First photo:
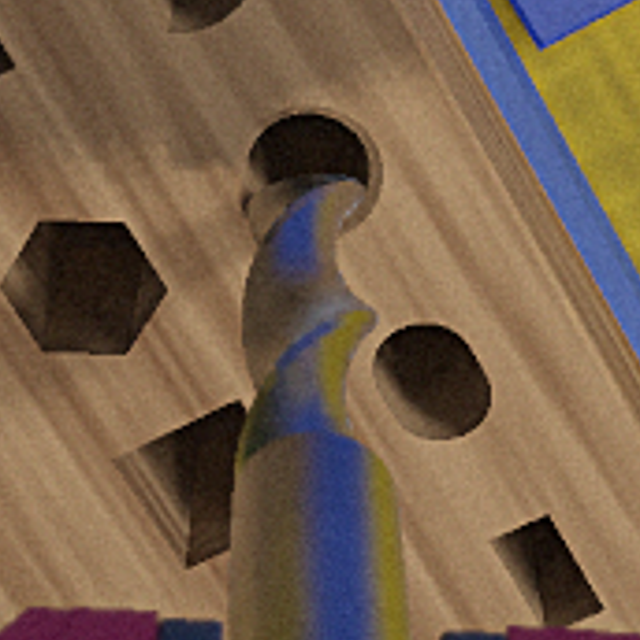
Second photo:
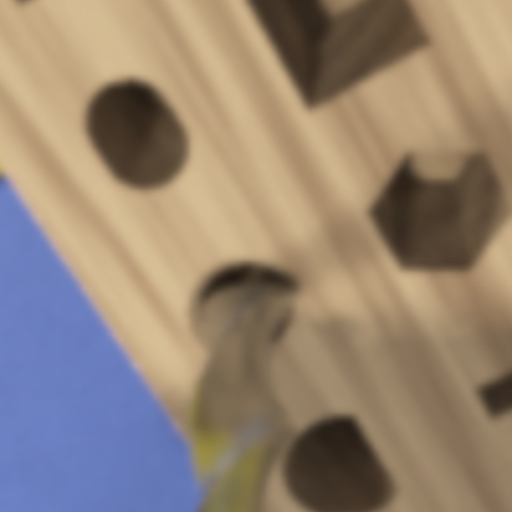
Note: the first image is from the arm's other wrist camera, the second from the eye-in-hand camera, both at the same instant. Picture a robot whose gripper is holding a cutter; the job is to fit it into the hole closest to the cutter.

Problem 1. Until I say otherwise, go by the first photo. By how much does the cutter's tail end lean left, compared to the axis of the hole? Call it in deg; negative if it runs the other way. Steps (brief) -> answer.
Leading end at (306, 200)
50 mm back along its center line: (318, 605)
If it were straight, that would be at (302, 632)
The difference has a component of 15.4 px right
At about 22.33 px/mm, that's 15.4 / 22.33 = 0.7 mm
Its tail end leans asin(0.7 / 50) = 1° that way, so its leading end points left
Final answer: -1
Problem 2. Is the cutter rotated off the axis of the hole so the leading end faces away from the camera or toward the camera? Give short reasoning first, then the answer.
If it were straight, the cutter would be seen about 23° from end-on
It's seen about 21° from end-on
Its tail end leans 23 - 21 = 2° toward the camera, so its leading end points away from the camera
Final answer: away
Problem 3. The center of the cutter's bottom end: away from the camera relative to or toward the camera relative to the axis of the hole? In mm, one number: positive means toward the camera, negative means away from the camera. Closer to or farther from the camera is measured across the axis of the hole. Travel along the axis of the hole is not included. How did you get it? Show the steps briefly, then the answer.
The first photo: leading end at (306, 200), hole at (308, 175)
The second photo: leading end at (248, 303), hole at (247, 311)
Let g be the gap along the axis, d the offset away from the first photo's camera, and s the offset to the right in the first photo
s ≈ -0.1 mm
In the first photo it looks 1.7 mm out along the axis: 0.38 g + 0.93 d = 1.7
In the second photo it looks -0.6 mm out along the axis: 0.46 g - 0.89 d + 0.02 s = -0.6
Solving: g = 1.2 mm, d = 1.3 mm
Final answer: -1.3
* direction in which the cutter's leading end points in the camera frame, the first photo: [0.05, -0.35, 0.94]
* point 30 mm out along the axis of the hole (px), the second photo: (243, 508)
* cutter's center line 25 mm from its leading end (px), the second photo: (240, 472)
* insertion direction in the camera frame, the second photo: [0.09, -0.62, 0.78]
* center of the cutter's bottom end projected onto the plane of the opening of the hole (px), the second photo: (248, 297)
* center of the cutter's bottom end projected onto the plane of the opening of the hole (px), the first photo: (306, 193)
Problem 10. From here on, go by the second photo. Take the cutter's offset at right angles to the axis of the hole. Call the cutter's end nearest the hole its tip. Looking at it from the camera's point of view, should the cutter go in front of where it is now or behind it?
behind
